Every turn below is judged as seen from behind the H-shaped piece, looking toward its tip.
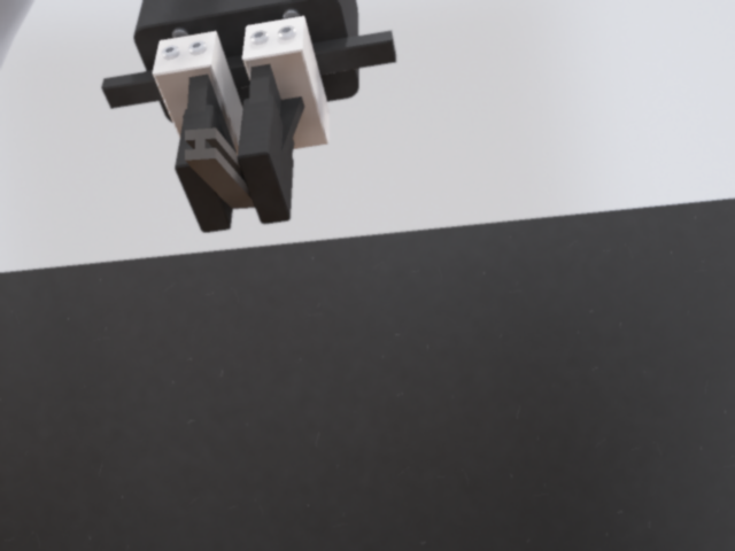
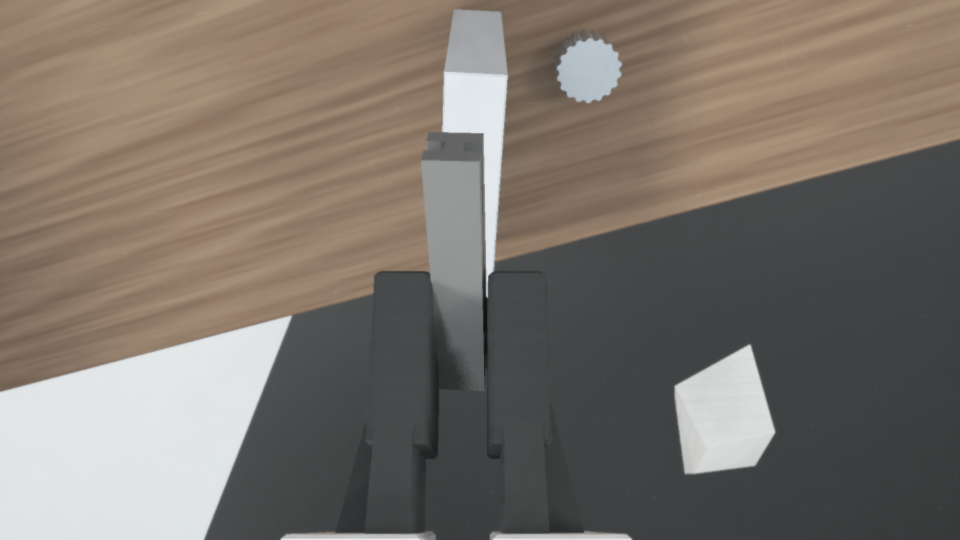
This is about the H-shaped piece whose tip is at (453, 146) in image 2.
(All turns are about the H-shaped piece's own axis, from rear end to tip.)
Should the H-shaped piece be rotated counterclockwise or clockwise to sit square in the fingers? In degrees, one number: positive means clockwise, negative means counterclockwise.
5

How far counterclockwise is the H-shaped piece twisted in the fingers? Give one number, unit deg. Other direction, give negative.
5
